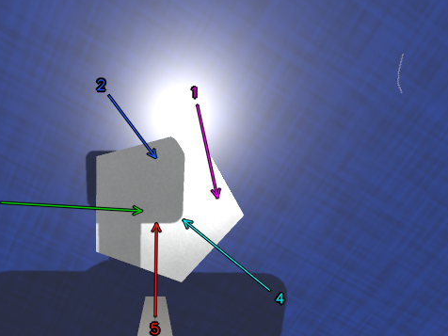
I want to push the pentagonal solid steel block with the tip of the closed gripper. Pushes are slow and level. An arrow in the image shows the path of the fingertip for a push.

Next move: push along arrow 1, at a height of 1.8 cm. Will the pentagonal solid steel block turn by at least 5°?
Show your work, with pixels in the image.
The push goes from [197, 105] to [217, 197].
In the image, it goes mostly down.
The center of mass is at [161, 200].
The push's line passes right of the center of mass.
Pushing down, right of the center of mass, turns it clockwise.
Answer: Yes
